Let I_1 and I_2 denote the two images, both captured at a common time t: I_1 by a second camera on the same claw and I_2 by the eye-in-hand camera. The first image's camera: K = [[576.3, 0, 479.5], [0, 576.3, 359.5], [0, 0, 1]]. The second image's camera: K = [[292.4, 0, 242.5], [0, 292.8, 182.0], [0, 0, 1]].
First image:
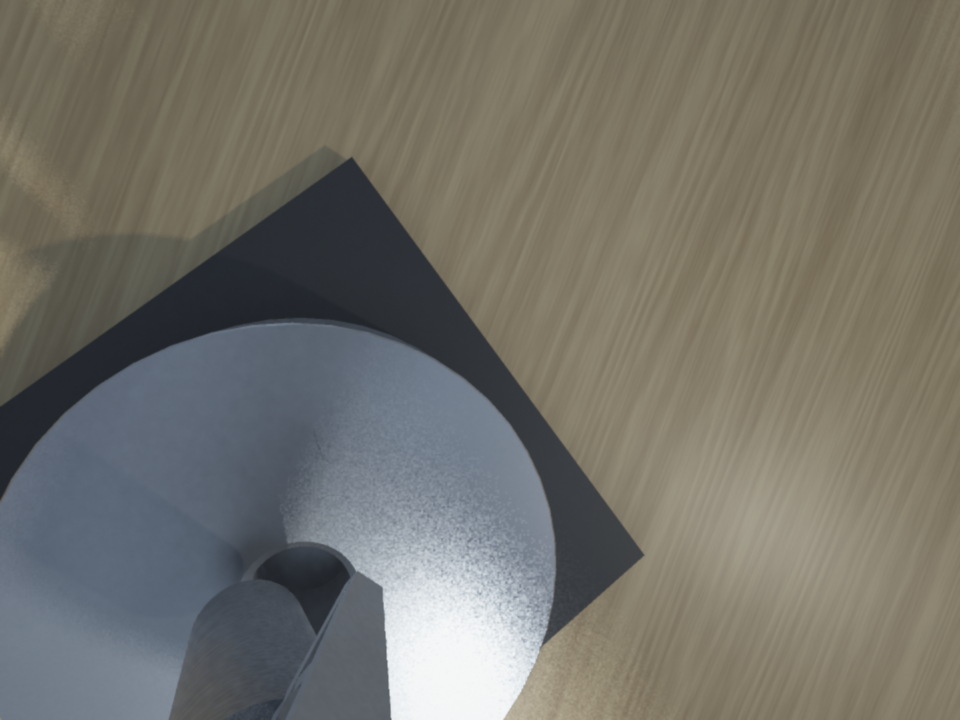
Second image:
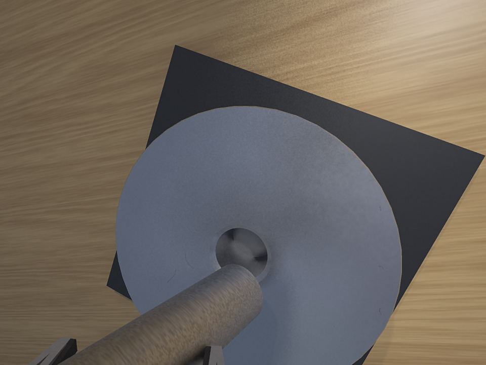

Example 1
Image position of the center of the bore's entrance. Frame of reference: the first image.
[299, 599]
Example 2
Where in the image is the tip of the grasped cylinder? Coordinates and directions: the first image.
[249, 637]
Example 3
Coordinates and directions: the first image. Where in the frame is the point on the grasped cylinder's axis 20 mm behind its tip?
[252, 668]
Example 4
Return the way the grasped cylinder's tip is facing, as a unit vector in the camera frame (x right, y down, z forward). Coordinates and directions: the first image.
[-0.39, 0.17, 0.90]
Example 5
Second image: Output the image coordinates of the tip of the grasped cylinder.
[238, 291]
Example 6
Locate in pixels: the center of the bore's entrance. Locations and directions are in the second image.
[239, 255]
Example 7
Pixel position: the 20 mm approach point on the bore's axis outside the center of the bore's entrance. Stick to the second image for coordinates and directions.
[223, 277]
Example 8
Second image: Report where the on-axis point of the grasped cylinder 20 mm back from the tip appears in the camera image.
[202, 318]
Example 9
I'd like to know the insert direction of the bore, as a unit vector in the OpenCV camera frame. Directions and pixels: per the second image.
[0.27, -0.15, 0.95]
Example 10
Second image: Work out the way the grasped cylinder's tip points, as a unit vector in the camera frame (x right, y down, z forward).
[0.56, -0.13, 0.81]
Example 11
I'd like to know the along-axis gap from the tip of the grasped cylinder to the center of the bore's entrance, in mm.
14 mm
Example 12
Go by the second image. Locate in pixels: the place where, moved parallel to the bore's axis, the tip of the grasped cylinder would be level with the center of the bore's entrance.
[248, 274]
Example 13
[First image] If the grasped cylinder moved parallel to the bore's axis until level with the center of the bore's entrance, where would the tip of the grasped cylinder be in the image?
[258, 600]
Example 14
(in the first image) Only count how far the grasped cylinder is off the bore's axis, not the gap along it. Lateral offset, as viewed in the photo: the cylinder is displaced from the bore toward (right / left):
Left
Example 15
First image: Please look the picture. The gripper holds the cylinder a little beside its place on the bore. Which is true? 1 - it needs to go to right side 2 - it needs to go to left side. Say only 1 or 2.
1
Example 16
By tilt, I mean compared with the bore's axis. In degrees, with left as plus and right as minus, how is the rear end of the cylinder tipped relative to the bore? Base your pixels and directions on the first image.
-6°
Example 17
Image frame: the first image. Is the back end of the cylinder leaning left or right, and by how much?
Right, 6°
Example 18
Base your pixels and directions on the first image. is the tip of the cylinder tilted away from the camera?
yes
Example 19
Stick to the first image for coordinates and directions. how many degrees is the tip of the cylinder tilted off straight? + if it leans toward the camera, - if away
-18°
